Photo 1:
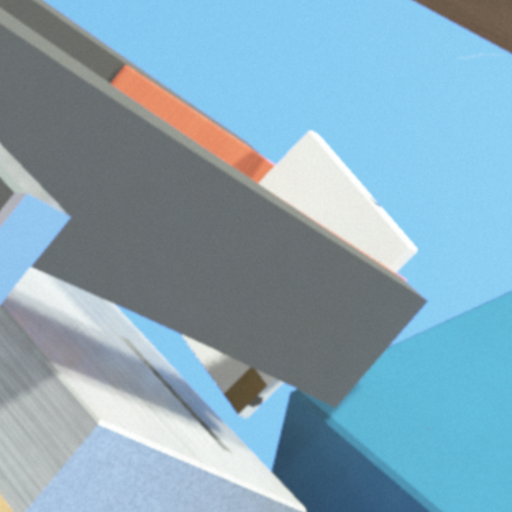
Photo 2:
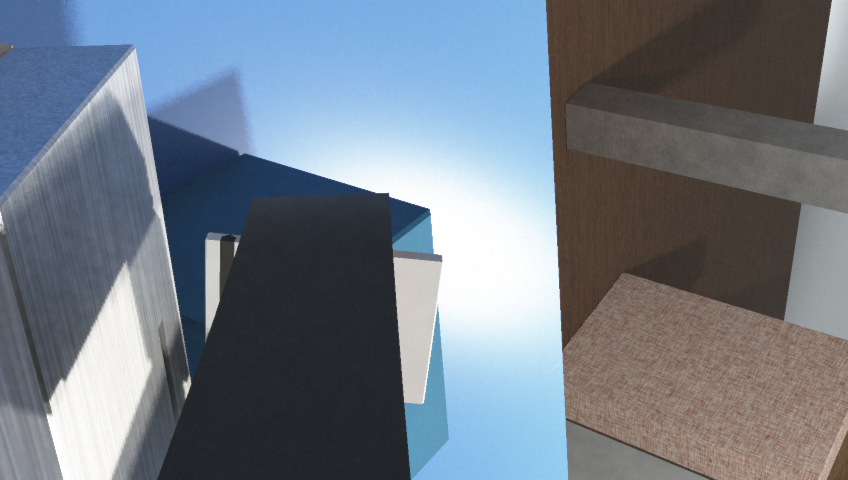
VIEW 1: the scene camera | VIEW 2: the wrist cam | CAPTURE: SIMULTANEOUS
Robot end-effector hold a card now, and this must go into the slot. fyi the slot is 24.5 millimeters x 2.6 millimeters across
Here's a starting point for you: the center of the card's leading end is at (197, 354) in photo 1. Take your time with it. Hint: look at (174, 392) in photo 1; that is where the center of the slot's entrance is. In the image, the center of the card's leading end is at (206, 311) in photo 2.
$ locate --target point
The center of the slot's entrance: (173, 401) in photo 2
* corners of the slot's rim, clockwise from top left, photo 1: (117, 334), (128, 339), (234, 454), (223, 449)
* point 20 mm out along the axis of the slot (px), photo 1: (272, 275)
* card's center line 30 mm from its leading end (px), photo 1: (351, 199)
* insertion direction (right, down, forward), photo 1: [-0.60, 0.77, 0.20]
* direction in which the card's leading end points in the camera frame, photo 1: [-0.63, 0.71, 0.32]
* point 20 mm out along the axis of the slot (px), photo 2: (323, 394)
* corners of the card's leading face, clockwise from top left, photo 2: (208, 232), (207, 376), (204, 385), (204, 239)
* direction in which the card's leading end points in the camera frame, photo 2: [-0.99, -0.10, -0.06]
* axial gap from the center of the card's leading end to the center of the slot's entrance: 3.8 mm
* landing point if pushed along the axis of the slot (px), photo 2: (179, 312)
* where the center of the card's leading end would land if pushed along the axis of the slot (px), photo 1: (180, 375)
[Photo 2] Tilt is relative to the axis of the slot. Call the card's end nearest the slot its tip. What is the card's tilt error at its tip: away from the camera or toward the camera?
The tip is off by 2° toward the camera.
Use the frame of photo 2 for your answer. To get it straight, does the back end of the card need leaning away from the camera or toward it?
Toward the camera
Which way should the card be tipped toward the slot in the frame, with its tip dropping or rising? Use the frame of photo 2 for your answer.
dropping
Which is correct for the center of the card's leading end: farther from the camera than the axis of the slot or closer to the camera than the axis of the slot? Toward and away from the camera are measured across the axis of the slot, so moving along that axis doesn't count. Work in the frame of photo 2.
farther
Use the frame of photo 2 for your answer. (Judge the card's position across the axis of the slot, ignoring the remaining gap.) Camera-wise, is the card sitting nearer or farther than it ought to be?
farther
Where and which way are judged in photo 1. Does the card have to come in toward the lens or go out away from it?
in
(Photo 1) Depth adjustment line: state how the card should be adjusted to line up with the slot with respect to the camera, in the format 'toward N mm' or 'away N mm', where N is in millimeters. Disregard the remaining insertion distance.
toward 12.5 mm
